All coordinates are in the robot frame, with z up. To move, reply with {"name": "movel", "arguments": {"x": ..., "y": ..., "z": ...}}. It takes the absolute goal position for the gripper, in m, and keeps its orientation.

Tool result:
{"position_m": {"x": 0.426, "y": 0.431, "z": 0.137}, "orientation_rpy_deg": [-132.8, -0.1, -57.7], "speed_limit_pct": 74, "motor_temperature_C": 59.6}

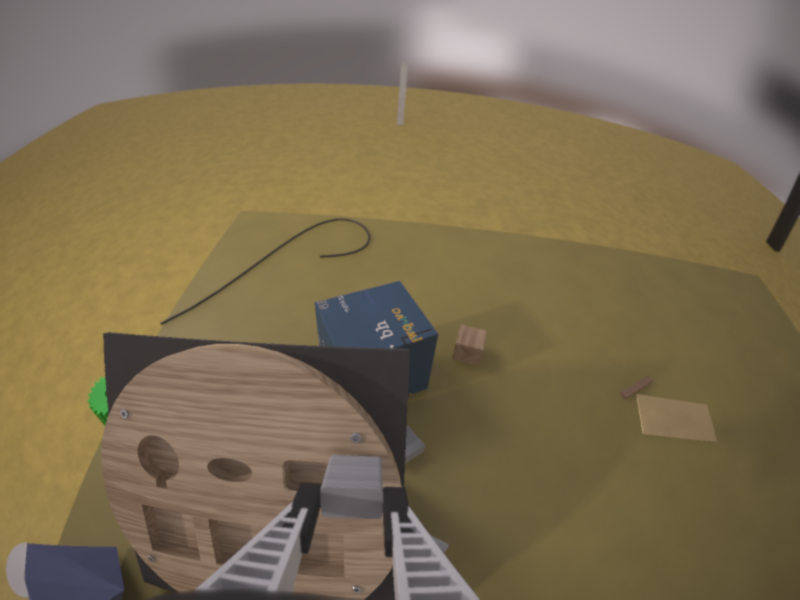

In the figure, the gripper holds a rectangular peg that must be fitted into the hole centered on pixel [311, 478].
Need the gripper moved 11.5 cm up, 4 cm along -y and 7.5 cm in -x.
{"name": "movel", "arguments": {"x": 0.351, "y": 0.391, "z": 0.252}}
